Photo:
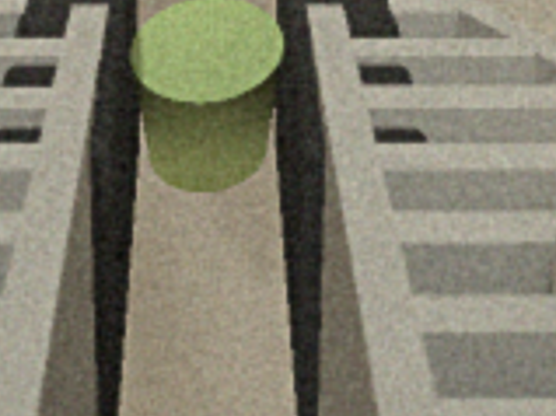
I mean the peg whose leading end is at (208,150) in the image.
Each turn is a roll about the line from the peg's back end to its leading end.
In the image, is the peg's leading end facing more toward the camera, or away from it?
away

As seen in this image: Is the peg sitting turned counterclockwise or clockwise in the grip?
counterclockwise

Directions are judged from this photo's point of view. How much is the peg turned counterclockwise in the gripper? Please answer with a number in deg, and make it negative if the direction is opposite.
8
